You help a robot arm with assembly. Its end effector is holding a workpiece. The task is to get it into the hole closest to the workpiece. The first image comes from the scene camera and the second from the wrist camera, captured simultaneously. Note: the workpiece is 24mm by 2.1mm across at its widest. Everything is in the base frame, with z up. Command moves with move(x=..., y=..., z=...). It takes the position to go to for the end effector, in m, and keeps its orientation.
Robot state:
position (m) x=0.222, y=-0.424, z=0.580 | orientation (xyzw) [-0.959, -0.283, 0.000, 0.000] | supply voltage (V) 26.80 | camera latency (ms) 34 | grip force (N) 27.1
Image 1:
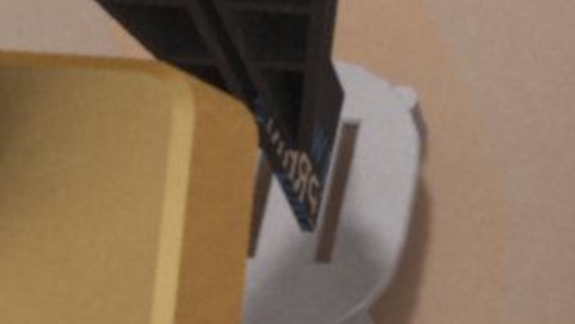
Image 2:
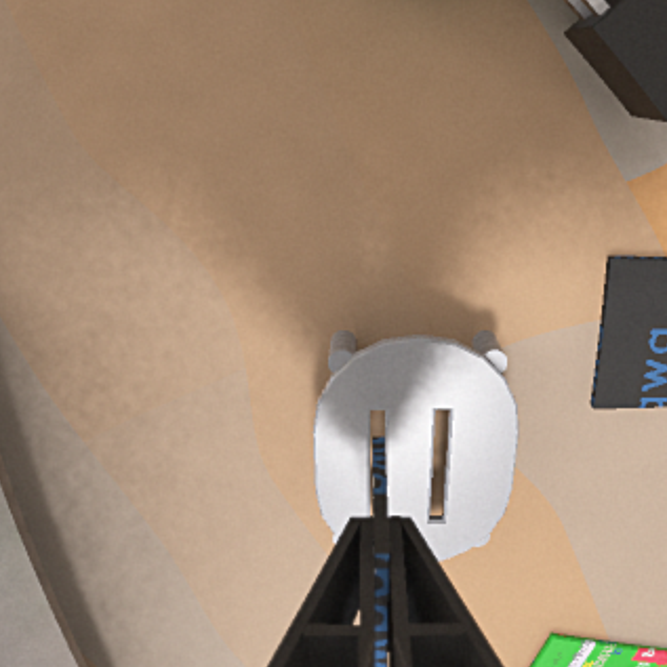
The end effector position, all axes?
x=0.222, y=-0.424, z=0.580
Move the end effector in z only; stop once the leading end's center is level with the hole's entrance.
move(x=0.222, y=-0.424, z=0.572)
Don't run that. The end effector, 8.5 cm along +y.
move(x=0.222, y=-0.339, z=0.580)
